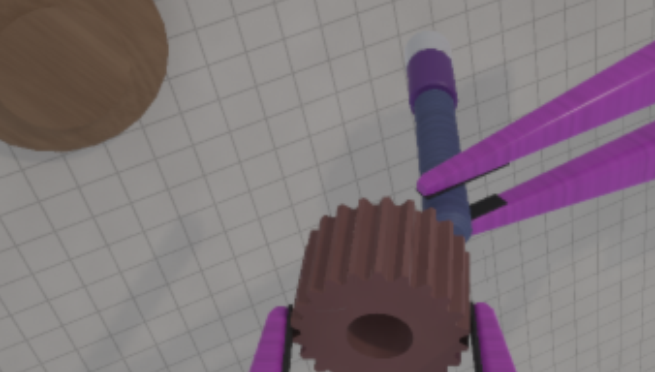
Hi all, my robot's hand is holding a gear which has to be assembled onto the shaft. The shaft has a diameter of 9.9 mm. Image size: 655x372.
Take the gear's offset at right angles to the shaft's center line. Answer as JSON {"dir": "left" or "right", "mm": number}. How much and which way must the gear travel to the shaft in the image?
{"dir": "right", "mm": 11.4}

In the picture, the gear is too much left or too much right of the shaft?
Too much left

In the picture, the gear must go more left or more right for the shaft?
More right

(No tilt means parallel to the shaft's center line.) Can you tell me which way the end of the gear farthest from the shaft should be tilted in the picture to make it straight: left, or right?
Right

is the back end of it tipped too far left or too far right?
left

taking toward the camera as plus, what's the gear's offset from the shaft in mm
+18.8 mm

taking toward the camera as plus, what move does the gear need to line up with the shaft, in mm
-18.8 mm

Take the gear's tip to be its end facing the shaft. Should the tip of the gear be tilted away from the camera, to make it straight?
Yes
